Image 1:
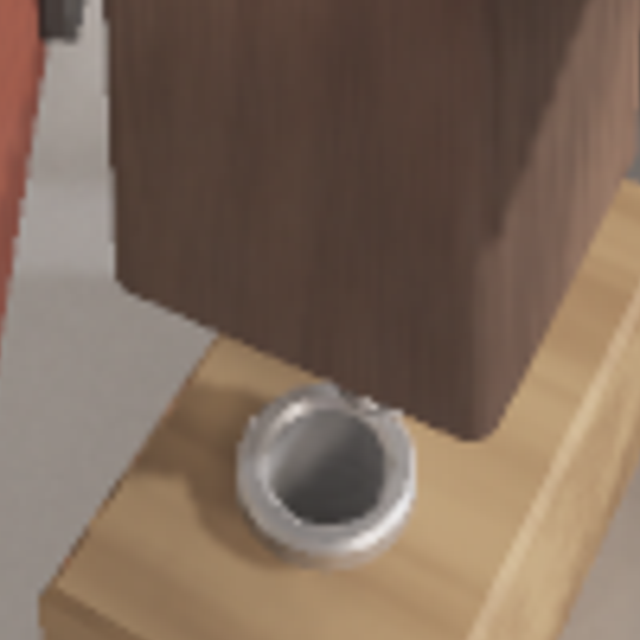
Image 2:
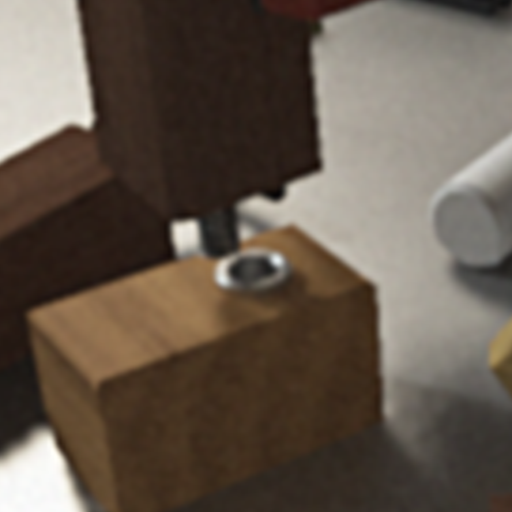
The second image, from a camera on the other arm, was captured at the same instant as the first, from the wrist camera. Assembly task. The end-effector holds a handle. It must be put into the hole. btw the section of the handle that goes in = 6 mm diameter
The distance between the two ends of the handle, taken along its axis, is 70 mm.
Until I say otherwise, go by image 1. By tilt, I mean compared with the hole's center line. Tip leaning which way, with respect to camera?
Toward the camera.

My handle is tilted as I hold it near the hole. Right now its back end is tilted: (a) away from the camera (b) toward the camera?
a

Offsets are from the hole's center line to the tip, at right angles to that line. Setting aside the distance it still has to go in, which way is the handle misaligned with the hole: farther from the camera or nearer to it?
Farther
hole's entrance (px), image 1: (327, 460)
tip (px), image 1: (384, 376)
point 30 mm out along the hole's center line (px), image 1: (345, 85)
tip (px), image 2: (220, 249)
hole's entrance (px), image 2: (253, 267)
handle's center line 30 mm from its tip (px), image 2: (195, 40)
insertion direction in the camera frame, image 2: [0.04, 0.81, 0.58]
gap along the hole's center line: 0.35 cm
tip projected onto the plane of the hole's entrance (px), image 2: (222, 272)
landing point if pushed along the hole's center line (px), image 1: (381, 415)

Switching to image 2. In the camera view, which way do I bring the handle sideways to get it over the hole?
To the right
